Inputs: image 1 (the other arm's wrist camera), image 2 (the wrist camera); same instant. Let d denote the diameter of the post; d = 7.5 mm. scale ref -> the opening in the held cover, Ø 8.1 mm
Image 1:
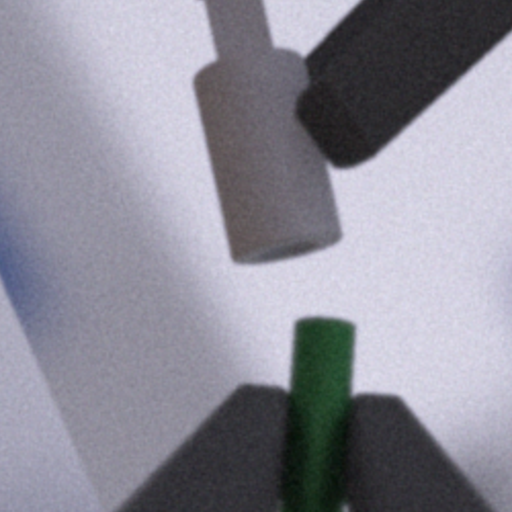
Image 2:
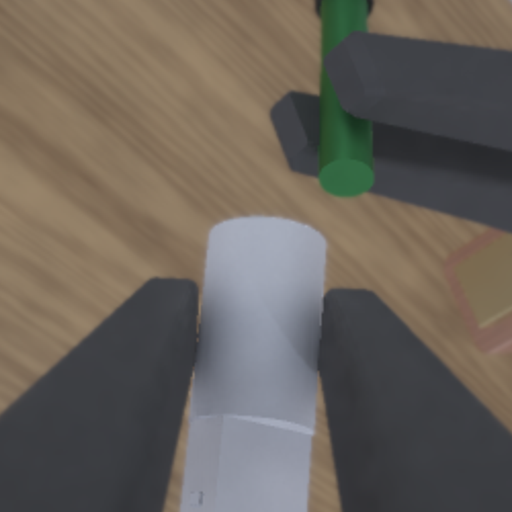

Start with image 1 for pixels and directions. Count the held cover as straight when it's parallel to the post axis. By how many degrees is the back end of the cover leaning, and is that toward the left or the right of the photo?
17°, toward the left.
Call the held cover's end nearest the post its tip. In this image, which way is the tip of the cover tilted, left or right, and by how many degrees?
Right, 17 degrees
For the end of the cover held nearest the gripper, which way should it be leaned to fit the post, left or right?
right
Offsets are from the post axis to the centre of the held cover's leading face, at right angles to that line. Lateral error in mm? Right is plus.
-5.3 mm
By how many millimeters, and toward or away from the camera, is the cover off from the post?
8.7 mm away from the camera.
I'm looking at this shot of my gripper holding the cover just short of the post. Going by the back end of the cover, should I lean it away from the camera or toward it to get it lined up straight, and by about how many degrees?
Away from the camera, 10°
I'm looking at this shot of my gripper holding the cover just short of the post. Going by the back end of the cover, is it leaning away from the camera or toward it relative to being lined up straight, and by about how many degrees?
Toward the camera, 10°
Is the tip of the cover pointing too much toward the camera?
No
